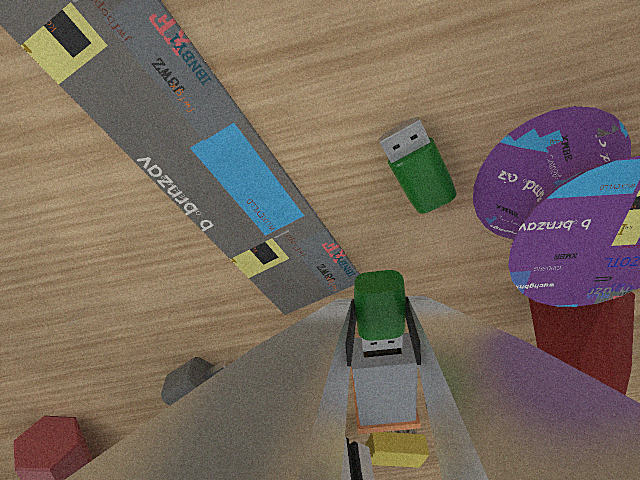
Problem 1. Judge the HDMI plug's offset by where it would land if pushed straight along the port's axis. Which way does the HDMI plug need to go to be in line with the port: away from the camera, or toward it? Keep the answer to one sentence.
It needs to go away from the camera.
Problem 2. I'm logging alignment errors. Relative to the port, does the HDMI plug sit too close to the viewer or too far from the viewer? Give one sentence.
It sits too close to the viewer.
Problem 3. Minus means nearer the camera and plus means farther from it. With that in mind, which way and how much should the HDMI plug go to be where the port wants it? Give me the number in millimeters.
+3.1 mm
